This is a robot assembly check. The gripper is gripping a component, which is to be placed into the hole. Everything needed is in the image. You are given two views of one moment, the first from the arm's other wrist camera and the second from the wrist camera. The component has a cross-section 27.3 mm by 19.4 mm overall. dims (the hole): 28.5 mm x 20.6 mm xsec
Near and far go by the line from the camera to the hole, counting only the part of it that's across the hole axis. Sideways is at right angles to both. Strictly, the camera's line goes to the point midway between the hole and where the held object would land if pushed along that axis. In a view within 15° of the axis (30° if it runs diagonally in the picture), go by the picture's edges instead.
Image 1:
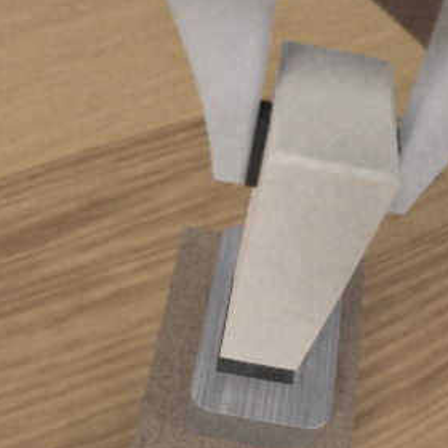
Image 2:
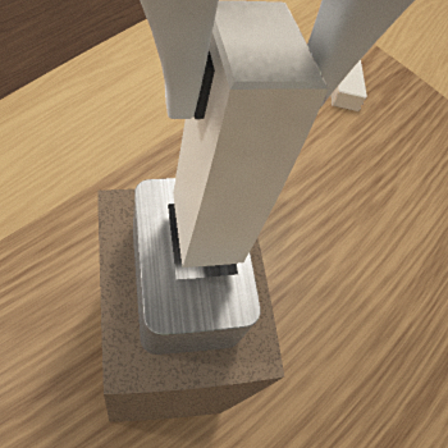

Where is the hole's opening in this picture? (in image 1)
(262, 329)

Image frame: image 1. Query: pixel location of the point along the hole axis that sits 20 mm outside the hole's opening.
(274, 295)

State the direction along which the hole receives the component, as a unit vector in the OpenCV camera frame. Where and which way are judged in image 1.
[0.01, 0.55, 0.84]

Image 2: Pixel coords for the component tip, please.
(206, 228)

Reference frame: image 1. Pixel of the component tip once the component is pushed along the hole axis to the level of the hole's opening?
(260, 328)

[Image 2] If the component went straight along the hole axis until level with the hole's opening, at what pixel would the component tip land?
(203, 238)

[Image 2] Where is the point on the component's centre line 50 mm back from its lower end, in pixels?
(238, 126)

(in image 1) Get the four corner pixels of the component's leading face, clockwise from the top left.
(239, 268), (302, 280), (292, 367), (223, 355)

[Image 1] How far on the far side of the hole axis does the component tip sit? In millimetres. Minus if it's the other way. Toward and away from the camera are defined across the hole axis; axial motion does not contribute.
0.1

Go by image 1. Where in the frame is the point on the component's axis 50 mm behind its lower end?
(305, 203)

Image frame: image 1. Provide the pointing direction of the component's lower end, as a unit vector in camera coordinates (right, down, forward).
[0.01, 0.55, 0.84]

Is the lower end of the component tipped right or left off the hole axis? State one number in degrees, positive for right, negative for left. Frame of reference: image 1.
0

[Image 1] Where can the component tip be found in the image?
(265, 316)

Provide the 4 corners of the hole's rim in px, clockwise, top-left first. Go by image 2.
(167, 203), (224, 200), (238, 274), (176, 279)

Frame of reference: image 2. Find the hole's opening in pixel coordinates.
(201, 238)

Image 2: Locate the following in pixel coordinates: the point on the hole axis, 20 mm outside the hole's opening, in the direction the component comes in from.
(211, 207)

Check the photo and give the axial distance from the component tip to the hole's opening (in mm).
7.4 mm

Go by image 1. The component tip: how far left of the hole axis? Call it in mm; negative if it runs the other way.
0.5

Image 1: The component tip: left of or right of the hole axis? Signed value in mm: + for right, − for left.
-0.5
